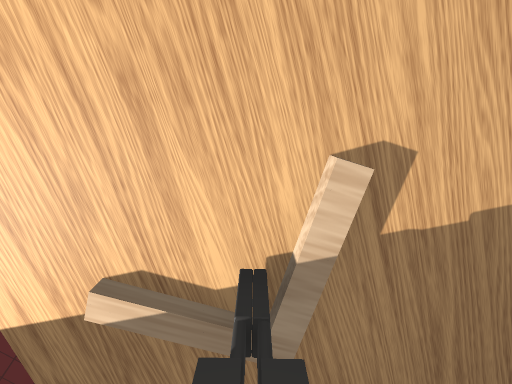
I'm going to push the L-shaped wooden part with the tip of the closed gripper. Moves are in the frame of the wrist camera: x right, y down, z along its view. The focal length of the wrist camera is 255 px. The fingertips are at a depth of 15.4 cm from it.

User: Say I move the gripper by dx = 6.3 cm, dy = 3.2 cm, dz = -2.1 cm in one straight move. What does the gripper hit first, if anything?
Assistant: The L-shaped wooden part

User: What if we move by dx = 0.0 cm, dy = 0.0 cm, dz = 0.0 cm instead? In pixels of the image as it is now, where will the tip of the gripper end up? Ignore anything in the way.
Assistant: (253, 285)

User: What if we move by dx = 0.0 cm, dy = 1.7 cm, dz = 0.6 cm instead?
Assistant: (252, 309)
